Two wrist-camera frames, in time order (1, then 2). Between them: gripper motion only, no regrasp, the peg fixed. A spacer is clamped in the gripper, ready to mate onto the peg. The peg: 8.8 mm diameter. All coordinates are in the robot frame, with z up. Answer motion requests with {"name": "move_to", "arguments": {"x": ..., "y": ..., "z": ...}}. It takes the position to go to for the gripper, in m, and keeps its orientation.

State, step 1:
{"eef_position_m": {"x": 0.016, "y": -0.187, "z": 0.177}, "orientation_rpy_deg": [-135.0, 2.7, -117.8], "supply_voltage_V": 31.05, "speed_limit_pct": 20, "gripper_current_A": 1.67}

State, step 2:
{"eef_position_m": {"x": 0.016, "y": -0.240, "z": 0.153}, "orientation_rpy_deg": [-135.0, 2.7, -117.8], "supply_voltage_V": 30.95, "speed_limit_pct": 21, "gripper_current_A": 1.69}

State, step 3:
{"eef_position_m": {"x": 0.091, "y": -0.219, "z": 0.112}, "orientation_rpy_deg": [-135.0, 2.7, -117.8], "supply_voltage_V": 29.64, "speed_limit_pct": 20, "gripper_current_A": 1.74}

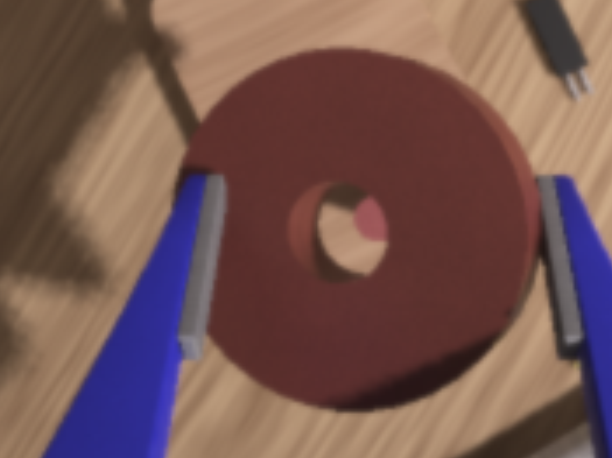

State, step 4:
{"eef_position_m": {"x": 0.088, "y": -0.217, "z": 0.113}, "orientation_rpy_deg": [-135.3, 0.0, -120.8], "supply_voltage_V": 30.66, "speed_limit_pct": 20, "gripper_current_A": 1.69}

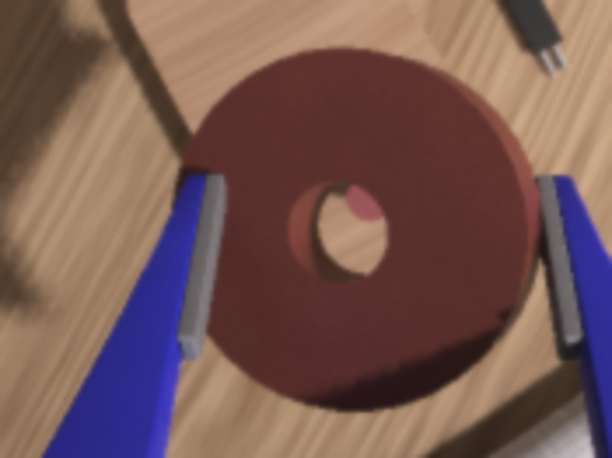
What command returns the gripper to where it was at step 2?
{"name": "move_to", "arguments": {"x": 0.016, "y": -0.240, "z": 0.153}}
